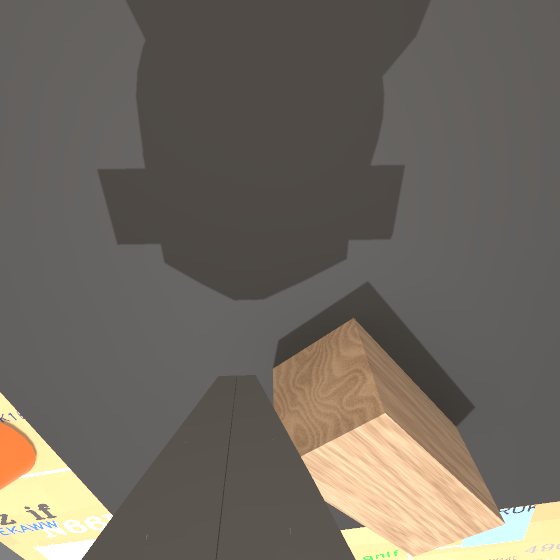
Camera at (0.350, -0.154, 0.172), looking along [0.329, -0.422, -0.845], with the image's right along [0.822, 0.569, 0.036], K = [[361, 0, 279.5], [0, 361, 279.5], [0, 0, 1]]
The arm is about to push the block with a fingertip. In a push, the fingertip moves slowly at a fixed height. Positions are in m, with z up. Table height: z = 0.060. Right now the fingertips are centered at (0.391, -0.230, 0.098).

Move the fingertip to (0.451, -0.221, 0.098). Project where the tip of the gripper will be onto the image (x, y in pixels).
(401, 439)

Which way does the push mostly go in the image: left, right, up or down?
right

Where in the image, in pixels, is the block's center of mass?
(385, 443)

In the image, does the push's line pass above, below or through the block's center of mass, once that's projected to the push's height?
Above it

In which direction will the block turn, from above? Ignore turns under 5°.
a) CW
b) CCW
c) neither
a

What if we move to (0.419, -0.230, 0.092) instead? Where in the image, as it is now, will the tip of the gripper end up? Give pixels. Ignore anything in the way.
(309, 408)
